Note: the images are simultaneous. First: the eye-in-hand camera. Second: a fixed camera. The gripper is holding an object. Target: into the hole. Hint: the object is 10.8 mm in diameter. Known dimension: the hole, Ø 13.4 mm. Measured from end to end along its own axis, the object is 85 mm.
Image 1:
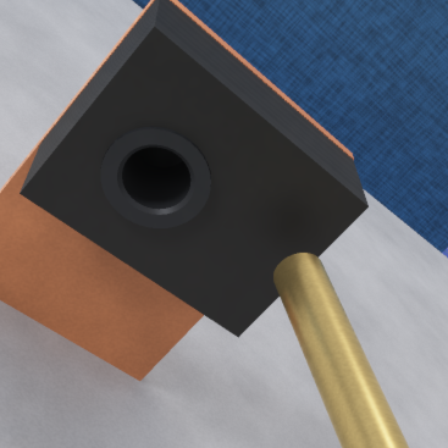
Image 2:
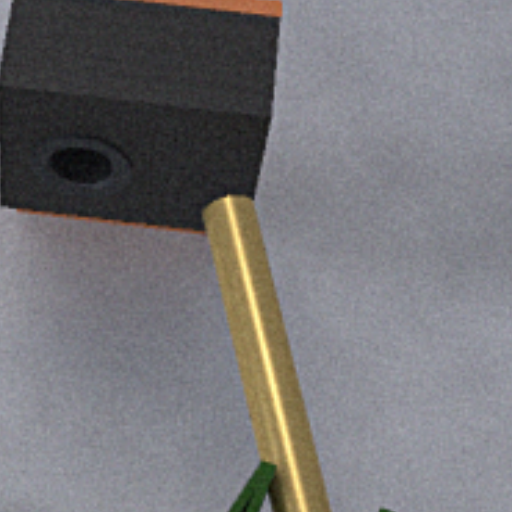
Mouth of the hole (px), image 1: [156, 180]
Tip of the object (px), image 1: [298, 273]
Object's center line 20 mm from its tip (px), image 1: [327, 339]
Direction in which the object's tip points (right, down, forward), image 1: [-0.35, -0.70, 0.62]
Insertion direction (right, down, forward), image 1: [-0.17, -0.58, 0.80]
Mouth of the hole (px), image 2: [81, 168]
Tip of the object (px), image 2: [228, 210]
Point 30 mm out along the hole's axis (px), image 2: [62, 289]
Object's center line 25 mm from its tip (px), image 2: [254, 316]
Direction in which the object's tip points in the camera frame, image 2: [-0.16, -0.87, 0.46]
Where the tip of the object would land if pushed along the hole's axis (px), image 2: [232, 170]
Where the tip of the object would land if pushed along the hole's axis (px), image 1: [294, 249]
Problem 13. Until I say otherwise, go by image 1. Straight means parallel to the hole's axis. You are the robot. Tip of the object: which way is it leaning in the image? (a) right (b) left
b
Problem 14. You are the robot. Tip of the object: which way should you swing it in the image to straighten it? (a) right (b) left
a
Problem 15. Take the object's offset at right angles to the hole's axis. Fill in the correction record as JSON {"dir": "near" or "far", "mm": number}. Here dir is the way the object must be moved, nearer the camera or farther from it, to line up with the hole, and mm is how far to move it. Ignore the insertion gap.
{"dir": "near", "mm": 16}
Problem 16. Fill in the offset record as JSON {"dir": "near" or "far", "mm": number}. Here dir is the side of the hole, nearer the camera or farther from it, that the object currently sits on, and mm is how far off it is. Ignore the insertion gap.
{"dir": "far", "mm": 16}
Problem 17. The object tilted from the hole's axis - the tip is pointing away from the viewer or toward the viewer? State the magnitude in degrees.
Toward, 11.5°
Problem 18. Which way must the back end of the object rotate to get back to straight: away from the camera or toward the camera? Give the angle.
Toward the camera, 11.5°
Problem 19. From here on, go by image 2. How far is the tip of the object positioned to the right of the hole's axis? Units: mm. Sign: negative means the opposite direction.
32
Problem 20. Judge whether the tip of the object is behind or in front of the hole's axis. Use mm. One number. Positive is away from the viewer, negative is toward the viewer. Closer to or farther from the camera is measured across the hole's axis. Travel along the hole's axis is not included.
-6
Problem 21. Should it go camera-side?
No.
